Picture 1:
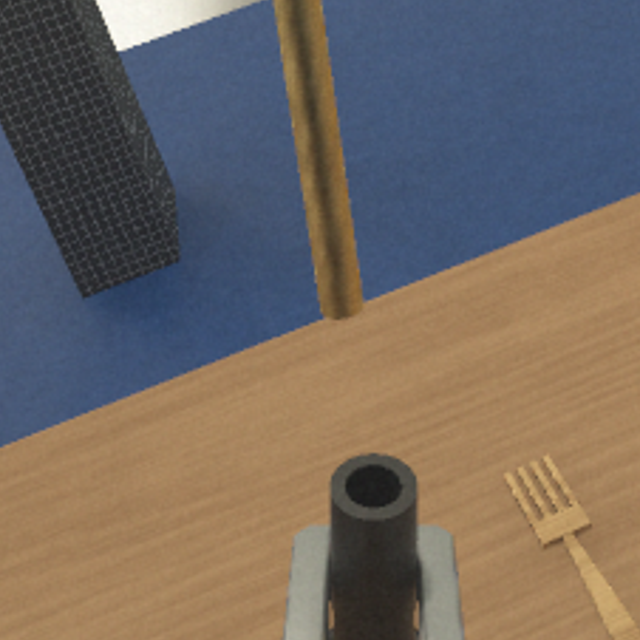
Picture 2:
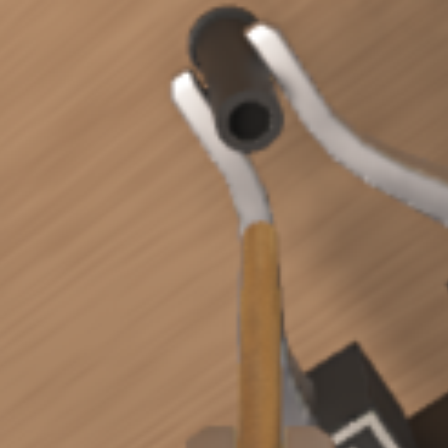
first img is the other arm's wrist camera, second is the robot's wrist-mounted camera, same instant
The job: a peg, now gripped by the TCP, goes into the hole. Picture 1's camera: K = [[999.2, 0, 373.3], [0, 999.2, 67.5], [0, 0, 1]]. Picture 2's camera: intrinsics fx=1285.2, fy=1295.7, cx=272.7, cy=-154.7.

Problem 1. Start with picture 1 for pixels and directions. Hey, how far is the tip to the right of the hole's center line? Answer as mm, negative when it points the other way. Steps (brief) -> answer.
Tip at [342, 307], hole at [373, 485]
Gap along the axis ≈ 24.5 mm
Pushed straight in, it lands at [344, 494]
Its miss has a component of 29.0 px to the left
Scale that way ≈ 8.92 px/mm
Offset = 29.0 / 8.92 = 3.3 mm
Final answer: -3.3
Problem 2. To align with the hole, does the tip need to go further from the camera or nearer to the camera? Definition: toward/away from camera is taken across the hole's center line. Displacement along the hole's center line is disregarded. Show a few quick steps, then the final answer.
Picture 1: tip at [342, 307], hole at [373, 485]
Picture 2: tip at [260, 237], hole at [249, 122]
Let g be the gap along the axis, d the offset away from picture 1's camera, and s the offset to the right in picture 1
s ≈ -3.3 mm
In picture 1 it looks 16.8 mm out along the axis: 0.72 g + 0.69 d + 0.01 s = 16.8
In picture 2 it looks 13.8 mm out along the axis: 0.49 g - 0.83 d - 0.27 s = 13.8
Solving: g = 24.5 mm, d = -1.1 mm
Final answer: further
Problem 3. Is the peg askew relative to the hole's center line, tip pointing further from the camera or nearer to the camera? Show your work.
If it were straight, the peg would be seen about 55° from end-on
It's seen about 61° from end-on
Its rear end leans 61 - 55 = 6° further from the camera, so its tip points nearer to the camera
Final answer: nearer
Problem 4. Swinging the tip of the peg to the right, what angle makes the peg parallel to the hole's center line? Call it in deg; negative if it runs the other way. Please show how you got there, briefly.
Tip at [342, 307]
30 mm back along its center line: [300, 25]
If it were straight, that would be at [338, 31]
The difference has a component of 38.6 px to the left
At about 10.75 px/mm, that's 38.6 / 10.75 = 3.6 mm
Its rear end leans asin(3.6 / 30) = 7° that way, so its tip points to the right
Final answer: -7
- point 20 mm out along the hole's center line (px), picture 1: [373, 337]
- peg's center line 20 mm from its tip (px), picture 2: [260, 338]
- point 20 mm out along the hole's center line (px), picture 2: [271, 196]
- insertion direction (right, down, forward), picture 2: [-0.16, -0.27, 0.95]
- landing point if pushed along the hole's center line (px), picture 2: [235, 140]
